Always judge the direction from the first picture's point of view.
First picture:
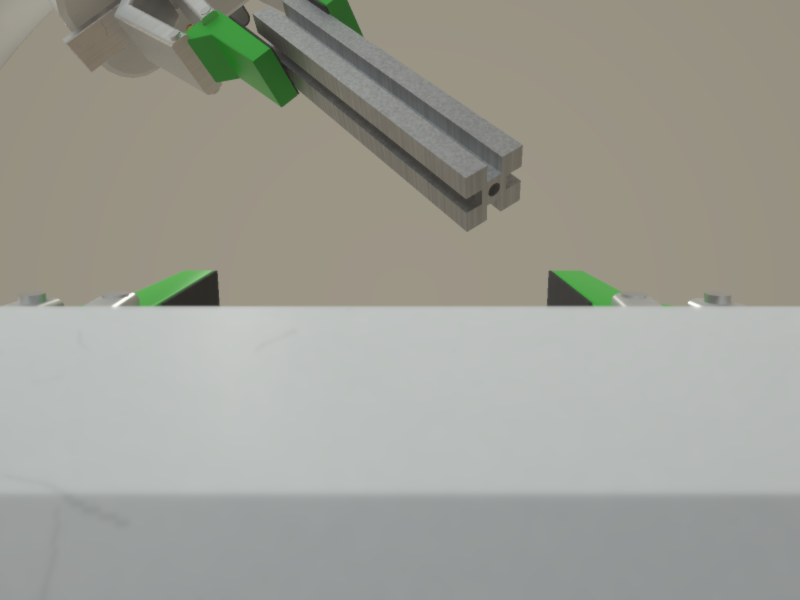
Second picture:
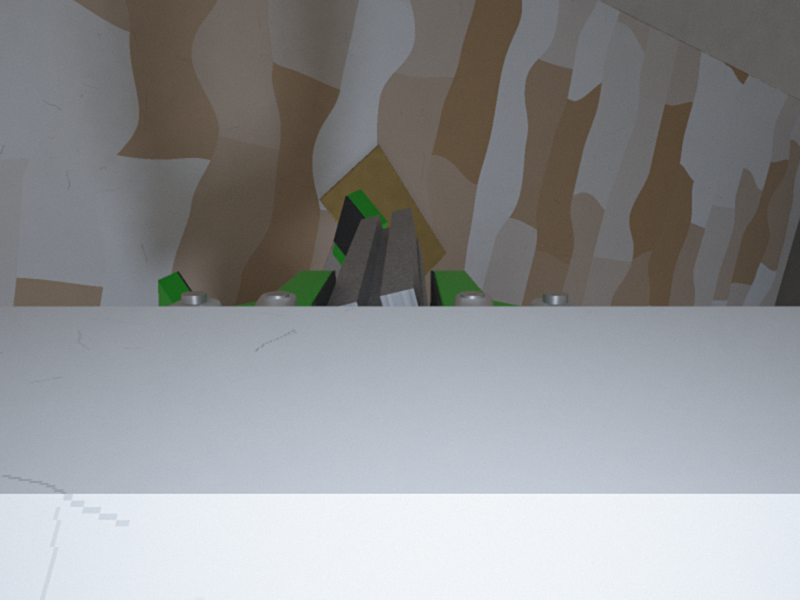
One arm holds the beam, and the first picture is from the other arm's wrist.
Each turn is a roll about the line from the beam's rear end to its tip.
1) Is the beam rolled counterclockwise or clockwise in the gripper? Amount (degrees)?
clockwise, 14 deg
